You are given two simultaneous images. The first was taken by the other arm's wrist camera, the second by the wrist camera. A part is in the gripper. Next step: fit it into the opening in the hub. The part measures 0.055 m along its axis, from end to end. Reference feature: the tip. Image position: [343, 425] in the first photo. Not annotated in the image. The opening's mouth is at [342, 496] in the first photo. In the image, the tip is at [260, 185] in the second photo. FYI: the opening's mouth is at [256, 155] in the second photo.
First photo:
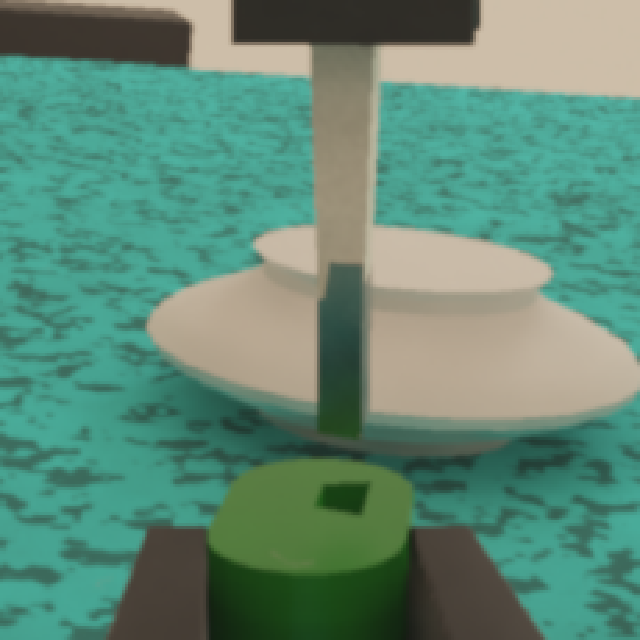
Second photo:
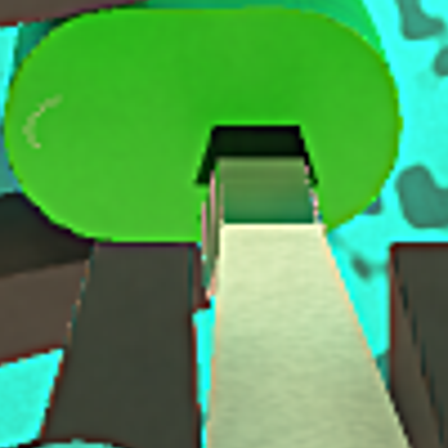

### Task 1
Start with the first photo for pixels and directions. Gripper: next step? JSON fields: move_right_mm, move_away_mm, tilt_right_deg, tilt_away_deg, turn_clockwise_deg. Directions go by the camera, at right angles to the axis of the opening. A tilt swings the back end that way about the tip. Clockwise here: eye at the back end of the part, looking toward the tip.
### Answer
{"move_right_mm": 0.0, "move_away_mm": 0.0, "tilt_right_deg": 0, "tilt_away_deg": 0, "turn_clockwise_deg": 0}
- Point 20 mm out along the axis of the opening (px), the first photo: [344, 267]
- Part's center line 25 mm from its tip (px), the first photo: [346, 129]
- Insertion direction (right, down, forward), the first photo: [0.01, 0.97, 0.22]
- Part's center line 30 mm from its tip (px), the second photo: [286, 366]
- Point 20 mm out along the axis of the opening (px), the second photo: [271, 259]
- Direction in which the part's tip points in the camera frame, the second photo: [0.04, -0.16, 0.99]
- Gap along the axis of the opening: 6.4 mm
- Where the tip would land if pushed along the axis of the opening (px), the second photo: [256, 155]
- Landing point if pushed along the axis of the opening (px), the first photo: [342, 496]
